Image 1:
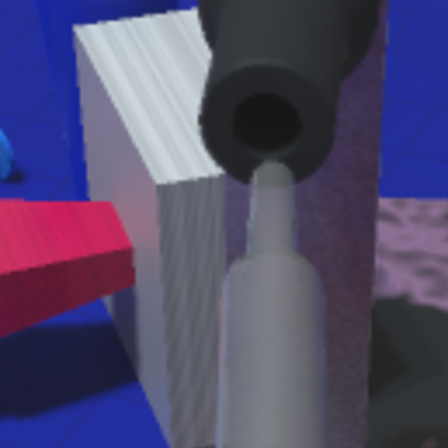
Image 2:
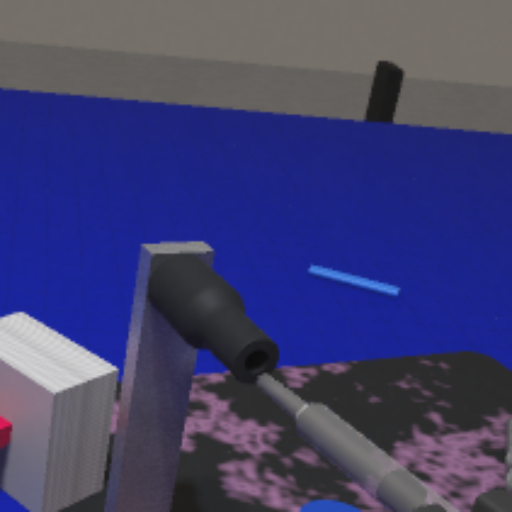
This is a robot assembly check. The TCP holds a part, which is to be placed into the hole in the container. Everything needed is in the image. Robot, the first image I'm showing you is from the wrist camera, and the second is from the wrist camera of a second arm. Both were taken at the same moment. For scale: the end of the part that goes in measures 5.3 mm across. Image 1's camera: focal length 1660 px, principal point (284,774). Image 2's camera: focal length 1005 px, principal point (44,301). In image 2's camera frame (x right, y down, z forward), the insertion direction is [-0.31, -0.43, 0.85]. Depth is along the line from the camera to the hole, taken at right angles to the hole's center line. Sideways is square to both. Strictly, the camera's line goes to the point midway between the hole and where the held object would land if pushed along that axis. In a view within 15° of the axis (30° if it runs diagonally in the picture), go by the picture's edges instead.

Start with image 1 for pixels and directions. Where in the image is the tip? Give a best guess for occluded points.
(273,180)
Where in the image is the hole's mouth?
(266,127)
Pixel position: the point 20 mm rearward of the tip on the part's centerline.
(272,290)
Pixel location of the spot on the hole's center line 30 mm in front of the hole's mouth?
(235,299)
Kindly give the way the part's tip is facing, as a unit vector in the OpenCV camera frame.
[0.00, -0.75, 0.66]
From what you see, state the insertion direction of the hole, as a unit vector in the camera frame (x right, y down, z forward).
[0.09, -0.76, 0.64]
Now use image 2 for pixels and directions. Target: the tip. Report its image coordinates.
(263,380)
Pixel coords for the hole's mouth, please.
(256,361)
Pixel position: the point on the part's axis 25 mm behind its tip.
(322,429)
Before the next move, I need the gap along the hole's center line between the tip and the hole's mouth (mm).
3.3 mm
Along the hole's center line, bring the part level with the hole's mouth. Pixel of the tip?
(257,374)
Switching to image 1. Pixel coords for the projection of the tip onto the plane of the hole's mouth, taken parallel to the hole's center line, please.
(276,163)
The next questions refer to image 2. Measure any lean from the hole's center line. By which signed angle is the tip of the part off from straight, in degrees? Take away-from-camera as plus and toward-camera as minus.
-3°
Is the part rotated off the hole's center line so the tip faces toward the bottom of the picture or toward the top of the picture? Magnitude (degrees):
down, 4°
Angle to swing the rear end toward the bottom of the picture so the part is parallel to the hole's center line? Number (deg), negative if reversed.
4
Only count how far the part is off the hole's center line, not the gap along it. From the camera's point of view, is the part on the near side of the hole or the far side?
The far side.
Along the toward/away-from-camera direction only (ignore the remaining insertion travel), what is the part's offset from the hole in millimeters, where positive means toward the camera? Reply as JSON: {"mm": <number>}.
{"mm": -3.4}
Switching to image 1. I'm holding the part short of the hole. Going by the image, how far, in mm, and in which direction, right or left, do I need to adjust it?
1.6 mm, left
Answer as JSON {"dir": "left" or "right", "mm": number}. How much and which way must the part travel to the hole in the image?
{"dir": "left", "mm": 1.6}
